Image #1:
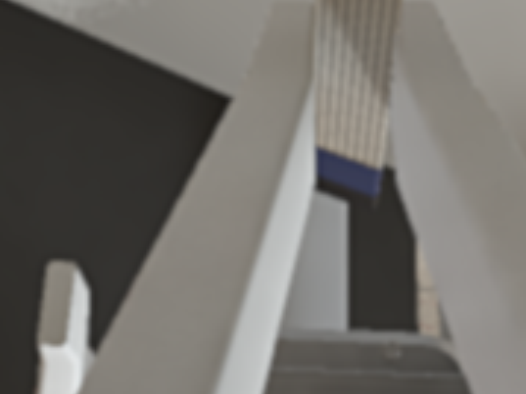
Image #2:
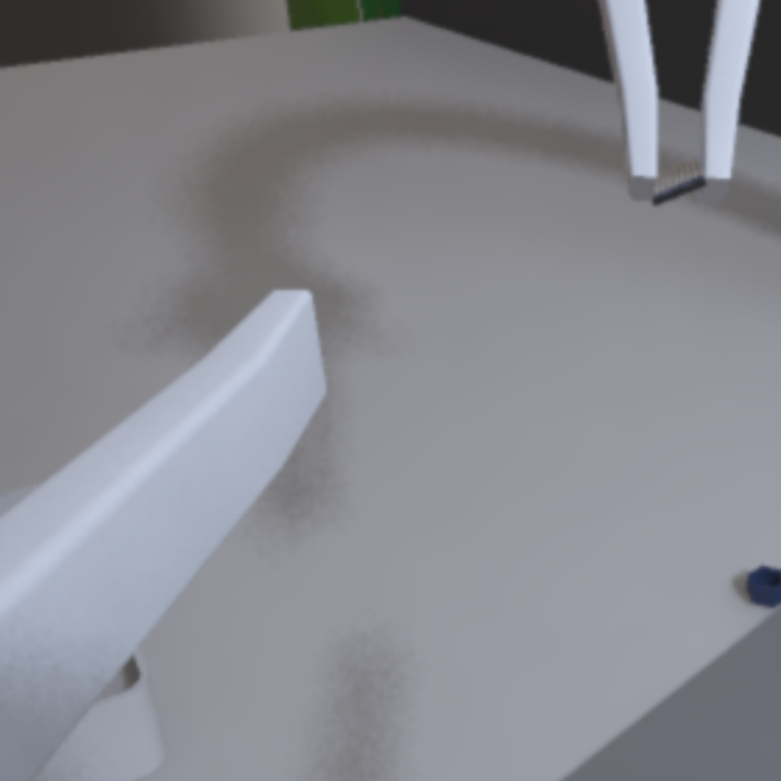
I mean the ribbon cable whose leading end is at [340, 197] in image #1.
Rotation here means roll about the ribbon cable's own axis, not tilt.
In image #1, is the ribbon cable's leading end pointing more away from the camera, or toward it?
away

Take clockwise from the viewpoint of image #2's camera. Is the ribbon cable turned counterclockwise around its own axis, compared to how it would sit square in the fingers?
yes

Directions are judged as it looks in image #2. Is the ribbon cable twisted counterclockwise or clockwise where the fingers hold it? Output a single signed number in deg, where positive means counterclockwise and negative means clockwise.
23

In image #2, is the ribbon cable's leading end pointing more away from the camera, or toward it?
toward

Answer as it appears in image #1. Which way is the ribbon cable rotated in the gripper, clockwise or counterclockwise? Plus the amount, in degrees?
clockwise, 23°

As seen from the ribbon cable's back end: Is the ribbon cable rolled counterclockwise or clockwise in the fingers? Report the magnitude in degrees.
clockwise, 23°
